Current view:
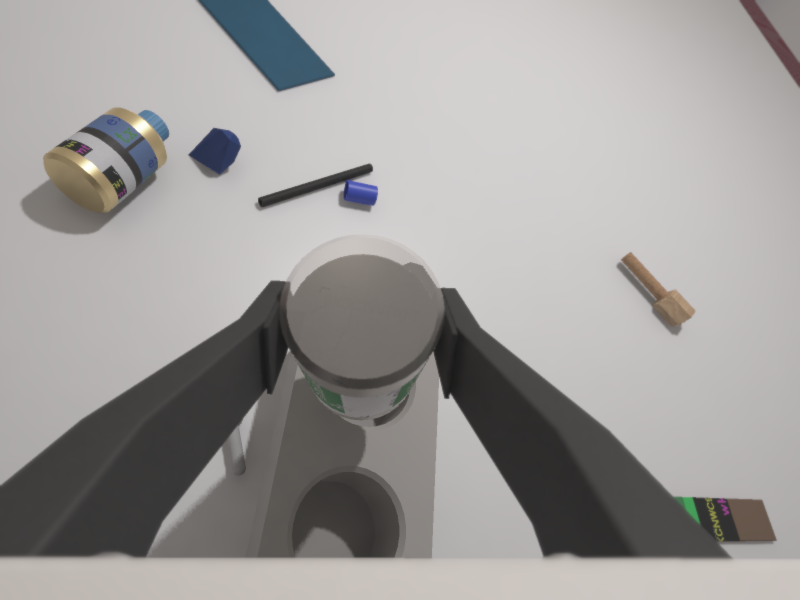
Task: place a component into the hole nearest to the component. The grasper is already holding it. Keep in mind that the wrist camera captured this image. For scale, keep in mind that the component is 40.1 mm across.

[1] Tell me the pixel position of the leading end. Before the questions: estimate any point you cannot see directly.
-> (362,366)

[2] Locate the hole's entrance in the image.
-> (368,377)

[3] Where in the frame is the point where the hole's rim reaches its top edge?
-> (369,334)

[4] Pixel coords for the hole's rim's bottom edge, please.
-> (366,425)

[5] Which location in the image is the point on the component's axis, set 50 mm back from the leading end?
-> (362,326)

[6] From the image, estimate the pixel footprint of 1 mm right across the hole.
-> 2.2

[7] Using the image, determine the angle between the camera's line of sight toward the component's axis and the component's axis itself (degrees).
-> 13°

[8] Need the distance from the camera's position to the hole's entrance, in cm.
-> 20.3 cm

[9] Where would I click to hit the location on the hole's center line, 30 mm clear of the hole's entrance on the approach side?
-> (392,353)

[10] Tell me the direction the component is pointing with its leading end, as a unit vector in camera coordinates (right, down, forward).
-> [-0.08, 0.36, 0.93]

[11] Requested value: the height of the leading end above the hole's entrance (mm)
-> 26 mm

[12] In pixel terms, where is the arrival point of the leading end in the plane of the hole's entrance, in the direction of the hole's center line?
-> (343,386)

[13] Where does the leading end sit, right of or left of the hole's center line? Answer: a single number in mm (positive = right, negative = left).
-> -11

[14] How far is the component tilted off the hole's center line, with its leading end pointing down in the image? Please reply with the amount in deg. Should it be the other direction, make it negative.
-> -8

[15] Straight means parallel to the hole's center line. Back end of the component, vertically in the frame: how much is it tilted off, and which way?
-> 8°, down

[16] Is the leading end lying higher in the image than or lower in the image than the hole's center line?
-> Lower

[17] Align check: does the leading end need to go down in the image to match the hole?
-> No
